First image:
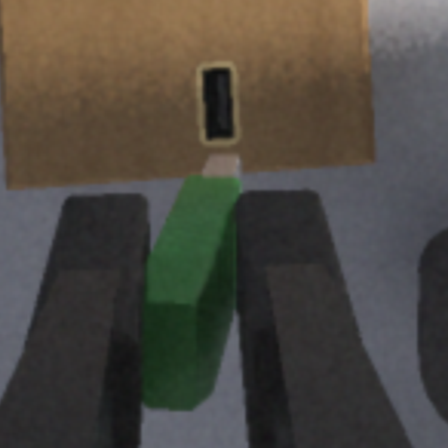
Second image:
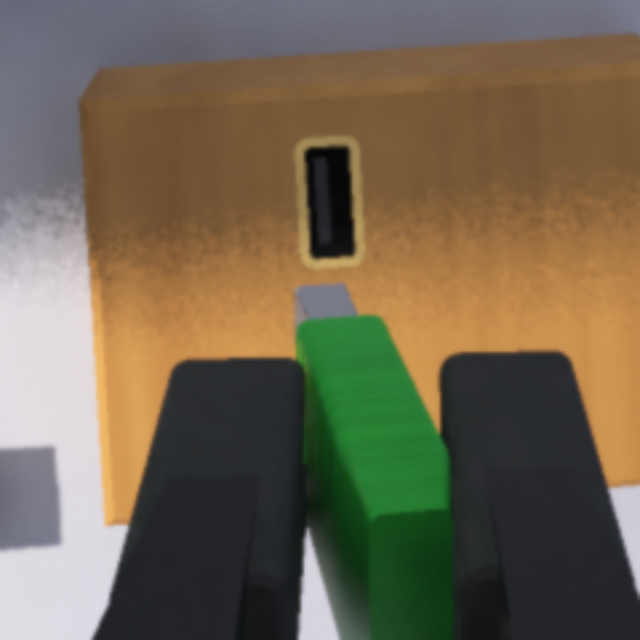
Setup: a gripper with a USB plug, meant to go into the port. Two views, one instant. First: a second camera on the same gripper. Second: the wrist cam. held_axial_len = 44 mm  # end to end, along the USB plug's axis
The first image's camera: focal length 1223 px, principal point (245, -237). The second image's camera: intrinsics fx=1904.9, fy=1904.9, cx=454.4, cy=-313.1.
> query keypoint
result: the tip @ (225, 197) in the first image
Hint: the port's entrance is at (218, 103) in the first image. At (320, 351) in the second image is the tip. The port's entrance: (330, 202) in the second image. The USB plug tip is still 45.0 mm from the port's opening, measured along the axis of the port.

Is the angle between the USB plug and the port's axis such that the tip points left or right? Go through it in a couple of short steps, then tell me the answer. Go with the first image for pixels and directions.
Tip at (225, 197)
30 mm back along its center line: (191, 294)
If it were straight, that would be at (233, 296)
The difference has a component of 42.1 px left
At about 8.88 px/mm, that's 42.1 / 8.88 = 4.7 mm
Its back end leans asin(4.7 / 30) = 9° that way, so its tip points right
=> right
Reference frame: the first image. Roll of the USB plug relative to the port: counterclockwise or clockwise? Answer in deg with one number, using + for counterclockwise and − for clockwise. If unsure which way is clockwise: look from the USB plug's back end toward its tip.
-3
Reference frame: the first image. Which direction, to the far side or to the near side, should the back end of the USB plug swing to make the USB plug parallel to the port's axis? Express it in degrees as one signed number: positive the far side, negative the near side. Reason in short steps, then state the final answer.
Tip at (225, 197)
30 mm back along its center line: (191, 294)
If it were straight, that would be at (233, 296)
The difference has a component of 4.2 px to the near side
At about 8.79 px/mm, that's 4.2 / 8.79 = 0.5 mm
Its back end leans asin(0.5 / 30) = 1° that way, so its tip points to the far side
=> 1
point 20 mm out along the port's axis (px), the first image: (221, 140)
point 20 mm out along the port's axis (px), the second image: (326, 258)
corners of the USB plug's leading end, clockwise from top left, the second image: (294, 285), (345, 281), (346, 417), (295, 421)
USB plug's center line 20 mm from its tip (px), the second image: (355, 444)
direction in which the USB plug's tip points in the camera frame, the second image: [-0.20, -0.02, 0.98]
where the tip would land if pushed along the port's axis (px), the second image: (330, 204)
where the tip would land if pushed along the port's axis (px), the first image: (217, 102)
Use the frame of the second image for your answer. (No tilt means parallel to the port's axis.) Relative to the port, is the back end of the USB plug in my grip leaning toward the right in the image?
Yes
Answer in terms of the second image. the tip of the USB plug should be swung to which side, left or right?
right
